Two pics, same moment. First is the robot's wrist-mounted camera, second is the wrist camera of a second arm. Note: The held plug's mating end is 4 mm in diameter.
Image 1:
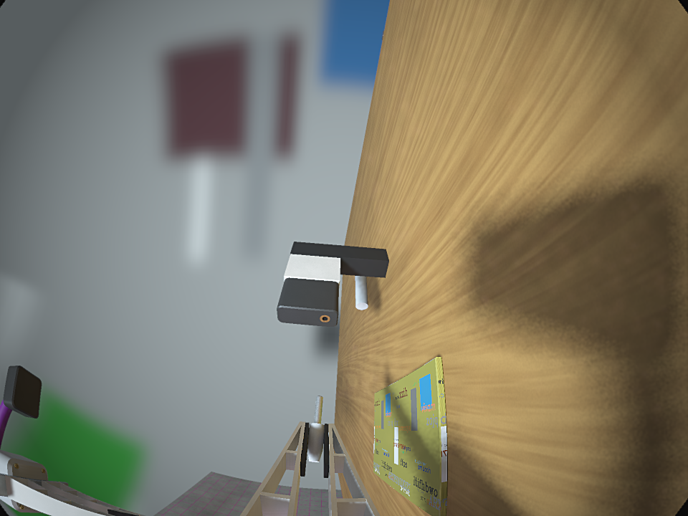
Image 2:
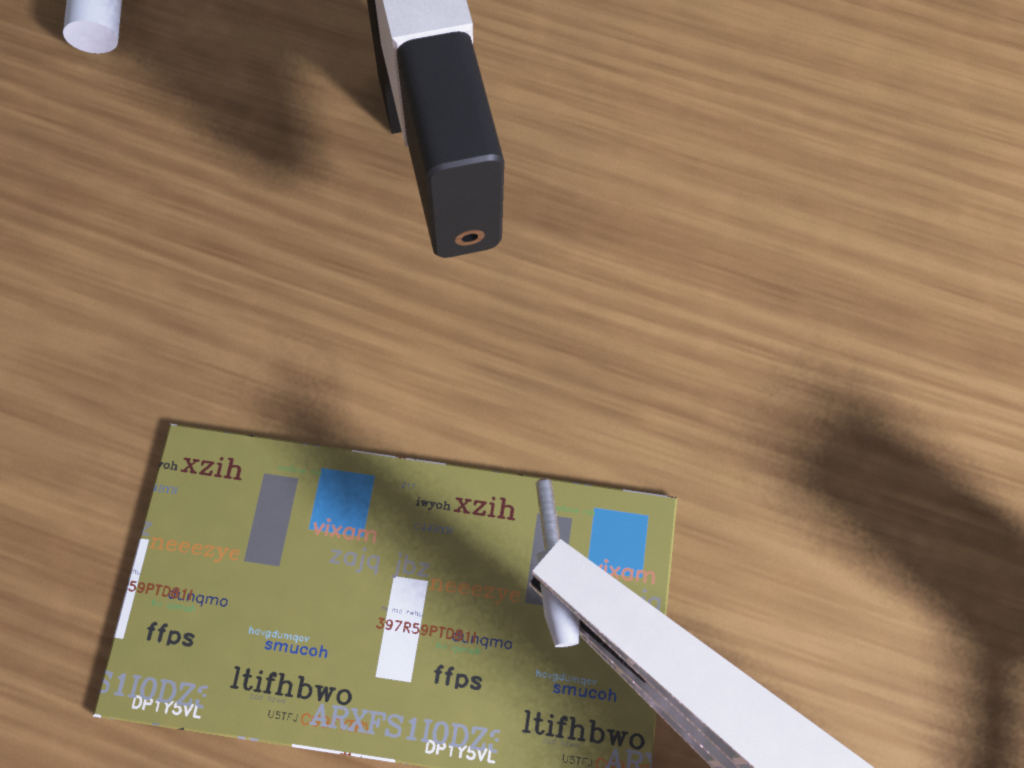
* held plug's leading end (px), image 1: (319, 396)
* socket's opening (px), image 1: (324, 318)
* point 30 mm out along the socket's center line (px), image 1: (322, 349)
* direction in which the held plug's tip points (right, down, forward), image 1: [0.04, -0.62, 0.78]
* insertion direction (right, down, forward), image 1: [0.00, -0.53, 0.85]
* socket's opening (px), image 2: (469, 237)
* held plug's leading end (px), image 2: (543, 479)
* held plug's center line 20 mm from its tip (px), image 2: (554, 561)
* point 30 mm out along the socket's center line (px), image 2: (495, 341)
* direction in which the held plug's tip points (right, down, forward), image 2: [-0.13, -0.92, 0.36]
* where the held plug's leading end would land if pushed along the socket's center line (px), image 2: (481, 235)
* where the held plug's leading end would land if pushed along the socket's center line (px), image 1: (325, 316)

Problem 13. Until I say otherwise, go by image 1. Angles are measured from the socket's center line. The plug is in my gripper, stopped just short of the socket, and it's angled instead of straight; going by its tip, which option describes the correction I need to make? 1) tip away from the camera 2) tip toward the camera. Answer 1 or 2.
1

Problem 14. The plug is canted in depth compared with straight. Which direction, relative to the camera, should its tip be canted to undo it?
Away from the camera

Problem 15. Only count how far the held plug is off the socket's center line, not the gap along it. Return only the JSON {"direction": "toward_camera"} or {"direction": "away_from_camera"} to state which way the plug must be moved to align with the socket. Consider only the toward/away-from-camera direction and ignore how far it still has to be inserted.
{"direction": "away_from_camera"}

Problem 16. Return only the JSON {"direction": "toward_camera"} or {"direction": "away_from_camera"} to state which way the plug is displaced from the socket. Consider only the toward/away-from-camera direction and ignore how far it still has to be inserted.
{"direction": "toward_camera"}

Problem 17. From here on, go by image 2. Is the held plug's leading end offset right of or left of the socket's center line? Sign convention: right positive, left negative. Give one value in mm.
3.0

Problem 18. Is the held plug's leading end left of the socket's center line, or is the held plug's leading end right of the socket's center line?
right
